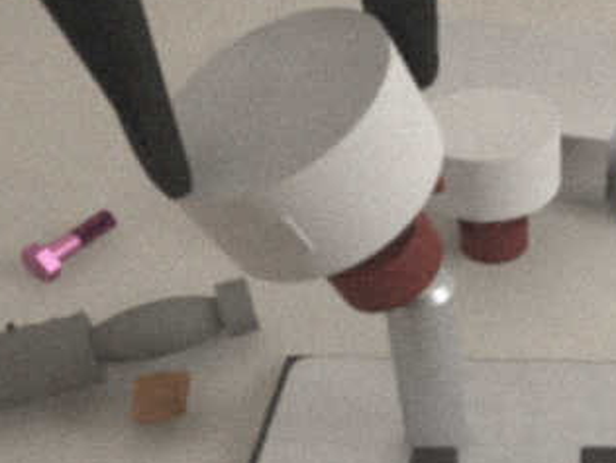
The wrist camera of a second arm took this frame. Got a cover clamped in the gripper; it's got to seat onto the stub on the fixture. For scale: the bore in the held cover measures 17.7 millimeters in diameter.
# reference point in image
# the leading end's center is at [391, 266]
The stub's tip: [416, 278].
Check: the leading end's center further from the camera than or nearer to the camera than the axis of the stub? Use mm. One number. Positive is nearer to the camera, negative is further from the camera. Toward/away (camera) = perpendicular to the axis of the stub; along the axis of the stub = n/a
7.3
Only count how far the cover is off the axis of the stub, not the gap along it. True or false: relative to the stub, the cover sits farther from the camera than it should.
False
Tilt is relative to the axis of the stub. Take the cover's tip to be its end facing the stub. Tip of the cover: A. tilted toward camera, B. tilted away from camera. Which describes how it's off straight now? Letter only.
B
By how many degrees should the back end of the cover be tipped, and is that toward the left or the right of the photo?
20°, toward the right.
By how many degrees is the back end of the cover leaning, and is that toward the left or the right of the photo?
20°, toward the left.
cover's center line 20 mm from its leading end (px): [347, 206]
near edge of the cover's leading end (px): [400, 308]
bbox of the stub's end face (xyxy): [387, 260, 445, 296]
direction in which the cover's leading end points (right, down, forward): [0.34, 0.56, 0.76]
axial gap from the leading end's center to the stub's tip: 10.1 mm
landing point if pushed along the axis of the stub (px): [397, 301]
